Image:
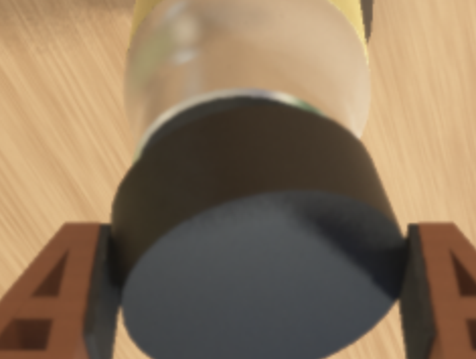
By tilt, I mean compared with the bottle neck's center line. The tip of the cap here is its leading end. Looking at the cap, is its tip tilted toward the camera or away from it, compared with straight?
toward

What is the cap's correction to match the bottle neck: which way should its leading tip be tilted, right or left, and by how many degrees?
Right, 11.3 degrees

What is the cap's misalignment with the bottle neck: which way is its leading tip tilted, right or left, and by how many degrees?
Left, 11.3 degrees
